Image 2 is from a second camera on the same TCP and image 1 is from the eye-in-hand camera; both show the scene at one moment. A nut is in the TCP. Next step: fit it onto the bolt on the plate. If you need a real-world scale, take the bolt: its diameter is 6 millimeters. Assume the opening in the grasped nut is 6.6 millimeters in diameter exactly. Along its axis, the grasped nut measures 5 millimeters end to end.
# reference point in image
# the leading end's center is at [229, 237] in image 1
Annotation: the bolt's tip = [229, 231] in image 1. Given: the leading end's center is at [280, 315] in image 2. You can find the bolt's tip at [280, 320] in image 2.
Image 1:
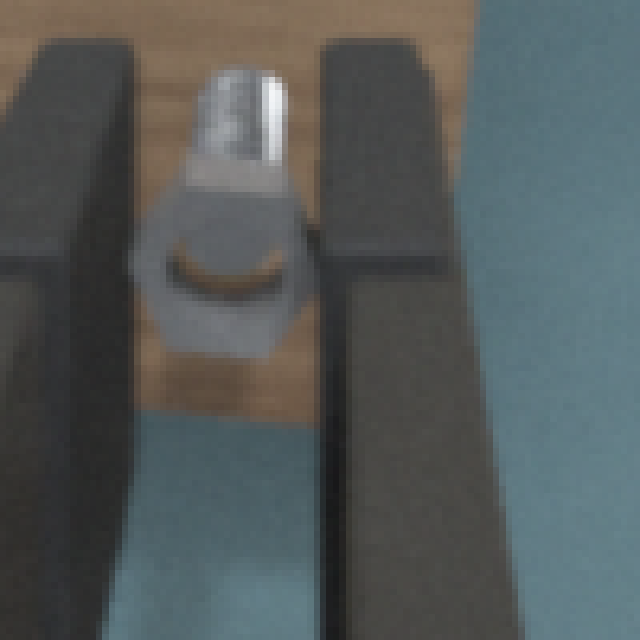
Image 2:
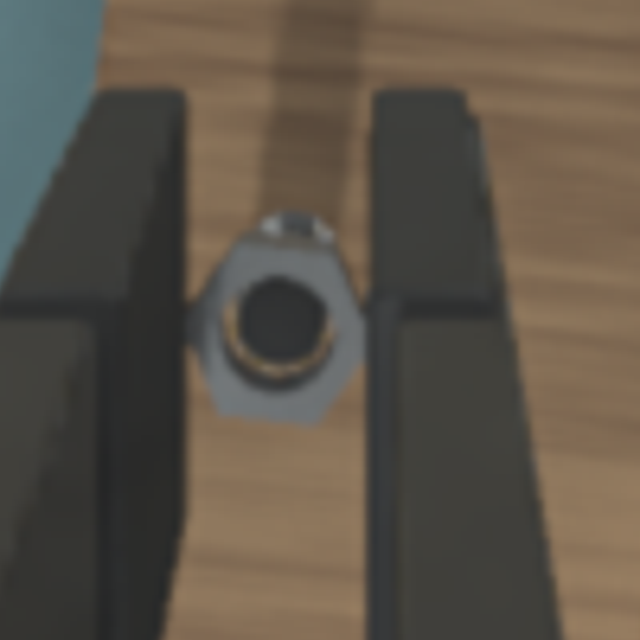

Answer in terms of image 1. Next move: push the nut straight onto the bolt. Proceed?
Yes. It's lined up and straight, so slide it straight on.
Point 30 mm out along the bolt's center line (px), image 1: [204, 480]
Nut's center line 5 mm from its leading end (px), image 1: [225, 272]
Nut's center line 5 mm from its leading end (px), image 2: [277, 334]
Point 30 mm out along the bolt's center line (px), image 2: [256, 454]
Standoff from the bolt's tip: 0 mm
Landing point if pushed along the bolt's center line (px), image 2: [280, 315]
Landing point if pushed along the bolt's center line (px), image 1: [229, 236]
